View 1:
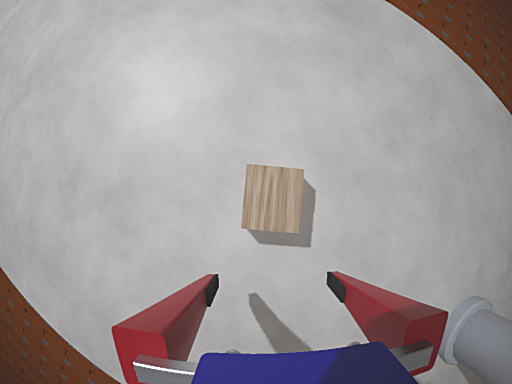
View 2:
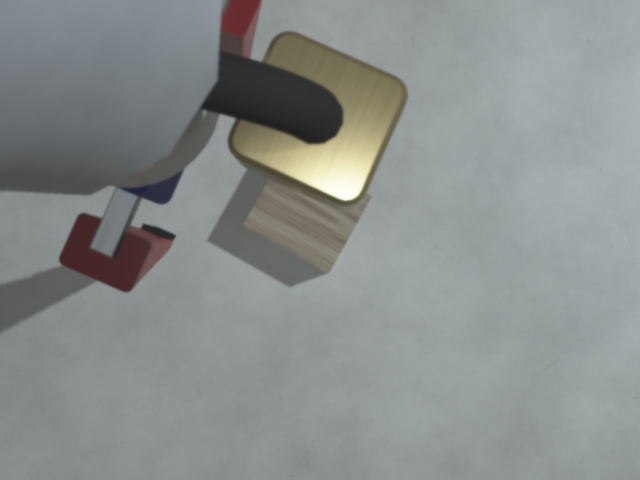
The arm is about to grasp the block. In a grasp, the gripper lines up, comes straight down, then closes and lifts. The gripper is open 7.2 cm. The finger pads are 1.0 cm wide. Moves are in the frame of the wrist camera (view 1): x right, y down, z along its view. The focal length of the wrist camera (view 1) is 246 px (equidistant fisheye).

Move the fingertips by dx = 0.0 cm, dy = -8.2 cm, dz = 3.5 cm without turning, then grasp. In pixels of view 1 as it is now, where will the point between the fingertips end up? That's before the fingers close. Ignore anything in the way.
(271, 160)

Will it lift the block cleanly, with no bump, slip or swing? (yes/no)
no
